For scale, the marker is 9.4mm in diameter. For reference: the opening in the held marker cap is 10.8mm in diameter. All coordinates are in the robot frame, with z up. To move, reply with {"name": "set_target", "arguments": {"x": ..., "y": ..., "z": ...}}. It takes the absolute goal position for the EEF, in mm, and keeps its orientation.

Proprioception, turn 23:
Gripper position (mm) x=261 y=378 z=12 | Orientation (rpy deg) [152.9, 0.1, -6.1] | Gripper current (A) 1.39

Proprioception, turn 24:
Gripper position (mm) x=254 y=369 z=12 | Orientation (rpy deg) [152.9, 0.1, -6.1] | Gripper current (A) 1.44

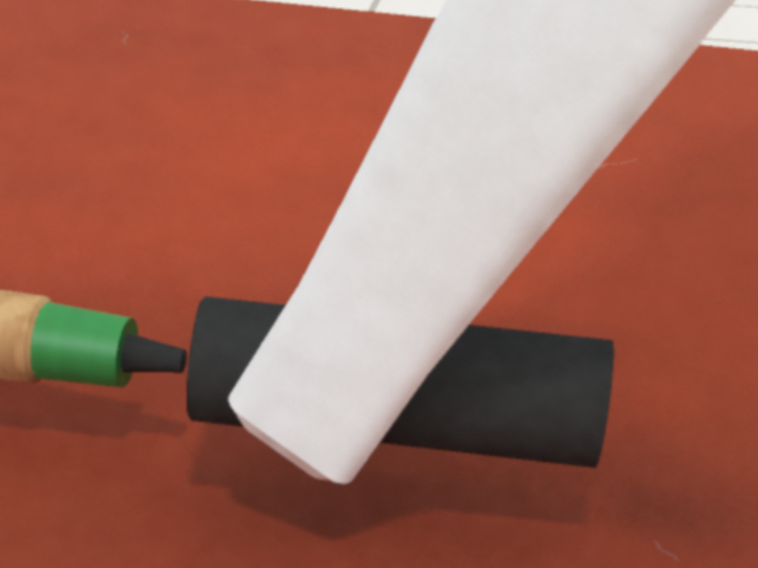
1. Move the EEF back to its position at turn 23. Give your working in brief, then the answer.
Now at x=254 y=369 z=12
Move by x=7 y=9 z=0
x: 254 + 7 = 261
y: 369 + 9 = 378
z: 12 + 0 = 12
Final answer: {"name": "set_target", "arguments": {"x": 261, "y": 378, "z": 12}}

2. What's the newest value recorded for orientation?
[152.9, 0.1, -6.1]

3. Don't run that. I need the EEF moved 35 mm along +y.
{"name": "set_target", "arguments": {"x": 254, "y": 404, "z": 12}}
